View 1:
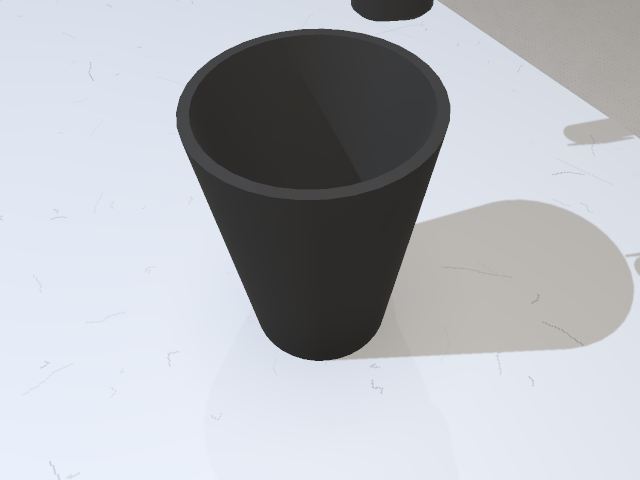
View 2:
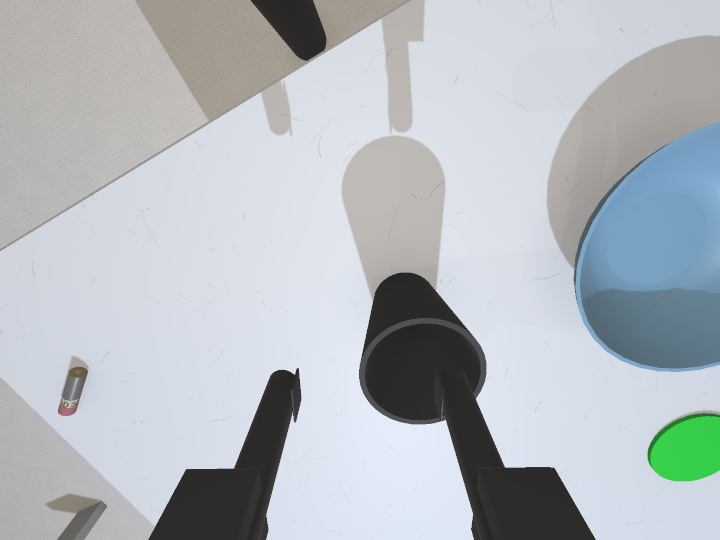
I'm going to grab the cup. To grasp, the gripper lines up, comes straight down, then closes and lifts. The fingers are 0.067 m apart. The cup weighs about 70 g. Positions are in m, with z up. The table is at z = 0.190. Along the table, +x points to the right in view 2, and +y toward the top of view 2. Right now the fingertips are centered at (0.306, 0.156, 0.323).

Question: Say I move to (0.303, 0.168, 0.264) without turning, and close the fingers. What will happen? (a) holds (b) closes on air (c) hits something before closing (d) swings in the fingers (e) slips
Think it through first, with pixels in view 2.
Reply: Open fingertips: (310, 307) and (414, 306)
Their height above the table: 0.074 m
Way in: a finger hits the cup at (422, 323).
Answer: c

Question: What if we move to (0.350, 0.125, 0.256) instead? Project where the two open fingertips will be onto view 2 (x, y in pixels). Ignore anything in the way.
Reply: (380, 358) and (476, 357)

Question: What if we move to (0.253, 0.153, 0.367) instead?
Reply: (144, 461) and (316, 460)
